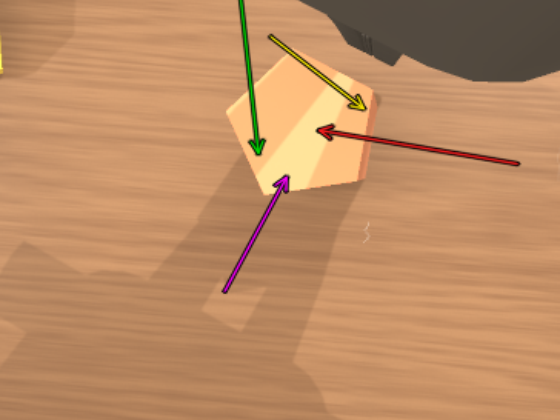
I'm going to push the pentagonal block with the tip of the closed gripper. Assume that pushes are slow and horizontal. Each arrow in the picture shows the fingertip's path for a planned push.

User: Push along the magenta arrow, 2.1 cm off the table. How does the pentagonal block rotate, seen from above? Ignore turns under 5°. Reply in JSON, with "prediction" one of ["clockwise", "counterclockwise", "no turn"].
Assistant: {"prediction": "no turn"}

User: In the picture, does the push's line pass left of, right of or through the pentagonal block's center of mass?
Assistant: Through it

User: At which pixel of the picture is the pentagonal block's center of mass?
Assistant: [313, 129]

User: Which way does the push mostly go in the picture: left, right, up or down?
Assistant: up

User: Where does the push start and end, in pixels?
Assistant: From [224, 291] to [286, 177]
